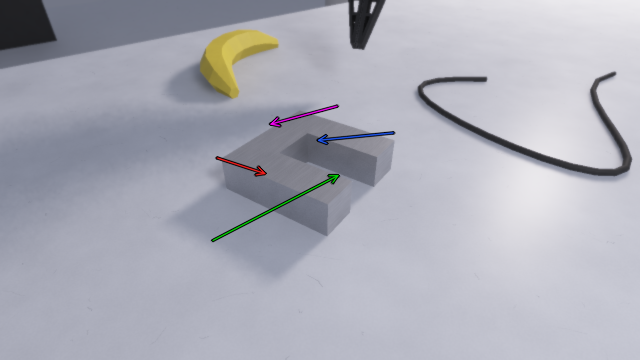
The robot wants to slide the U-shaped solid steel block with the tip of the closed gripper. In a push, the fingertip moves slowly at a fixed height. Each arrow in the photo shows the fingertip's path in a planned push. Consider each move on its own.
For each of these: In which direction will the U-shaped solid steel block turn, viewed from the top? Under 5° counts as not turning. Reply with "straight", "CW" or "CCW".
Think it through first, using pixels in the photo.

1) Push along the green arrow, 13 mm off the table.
Center of mass: (306, 162)
Path: (212, 240) to (337, 175)
Looking along the push, its line passes 25 mm right of the center of mass.
Pushing on the right turns it counterclockwise.
Answer: CCW

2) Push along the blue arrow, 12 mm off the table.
Center of mass: (306, 162)
Path: (393, 132) to (318, 140)
Looking along the push, its line passes 23 mm right of the center of mass.
Pushing on the right turns it counterclockwise.
Answer: CCW
